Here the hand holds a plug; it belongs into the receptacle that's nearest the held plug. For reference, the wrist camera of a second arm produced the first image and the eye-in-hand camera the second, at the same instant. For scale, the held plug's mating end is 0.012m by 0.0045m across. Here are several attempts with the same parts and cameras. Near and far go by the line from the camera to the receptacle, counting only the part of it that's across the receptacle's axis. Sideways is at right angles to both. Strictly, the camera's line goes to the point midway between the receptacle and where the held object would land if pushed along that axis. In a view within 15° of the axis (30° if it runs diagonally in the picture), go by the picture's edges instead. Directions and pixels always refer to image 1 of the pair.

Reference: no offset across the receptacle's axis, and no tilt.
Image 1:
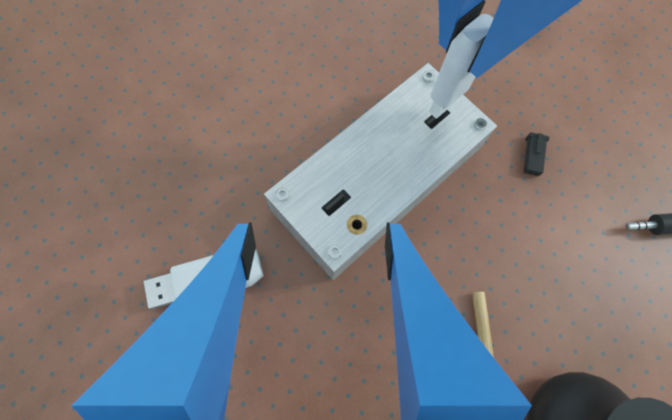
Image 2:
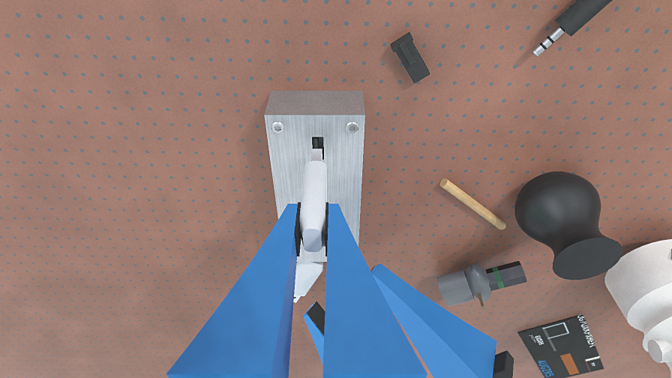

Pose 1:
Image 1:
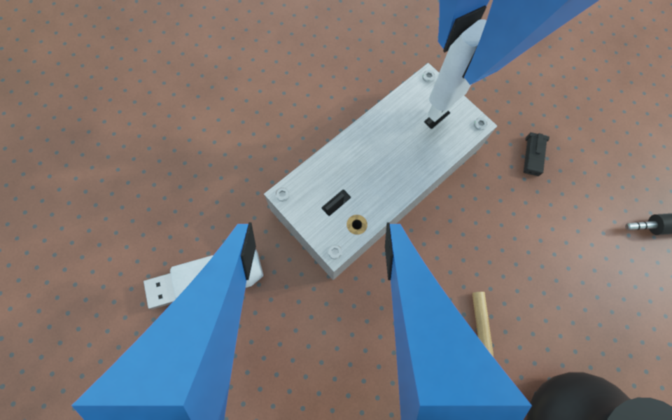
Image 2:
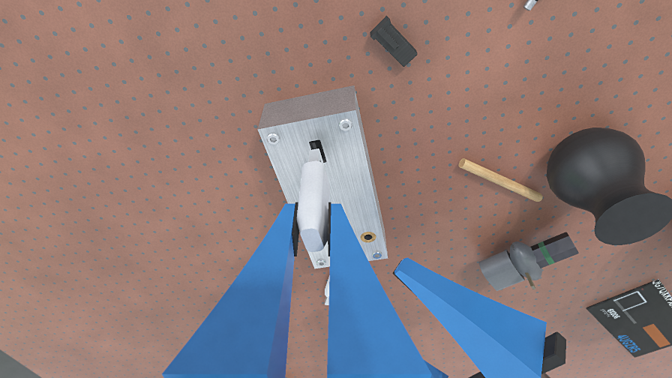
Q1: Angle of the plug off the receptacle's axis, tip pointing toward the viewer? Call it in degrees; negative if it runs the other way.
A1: 0
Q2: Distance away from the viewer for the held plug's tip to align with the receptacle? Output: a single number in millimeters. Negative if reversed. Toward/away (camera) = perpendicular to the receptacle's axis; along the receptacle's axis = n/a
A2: 0.1
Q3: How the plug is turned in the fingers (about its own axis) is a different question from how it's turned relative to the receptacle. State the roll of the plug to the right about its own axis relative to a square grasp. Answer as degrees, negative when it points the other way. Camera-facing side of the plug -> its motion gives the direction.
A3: 13
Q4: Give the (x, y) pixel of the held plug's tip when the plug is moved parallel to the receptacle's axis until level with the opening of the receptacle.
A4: (436, 117)
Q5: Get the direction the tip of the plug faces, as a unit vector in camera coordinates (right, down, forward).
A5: [-0.04, 0.30, 0.95]

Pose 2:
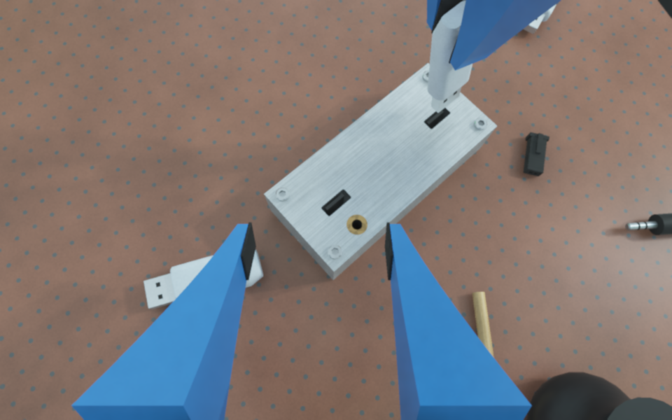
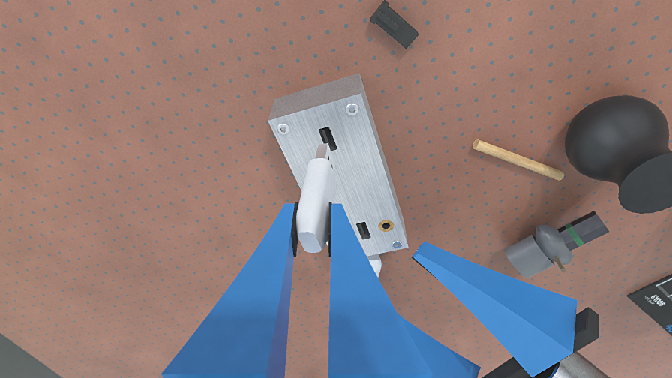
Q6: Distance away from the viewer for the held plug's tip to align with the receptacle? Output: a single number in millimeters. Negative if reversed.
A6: -0.2
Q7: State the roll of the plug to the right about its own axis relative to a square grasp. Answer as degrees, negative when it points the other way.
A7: 15
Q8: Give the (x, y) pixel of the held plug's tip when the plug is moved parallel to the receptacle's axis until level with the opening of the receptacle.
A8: (437, 117)
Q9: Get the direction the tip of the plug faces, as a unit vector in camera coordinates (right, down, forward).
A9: [0.12, 0.32, 0.94]
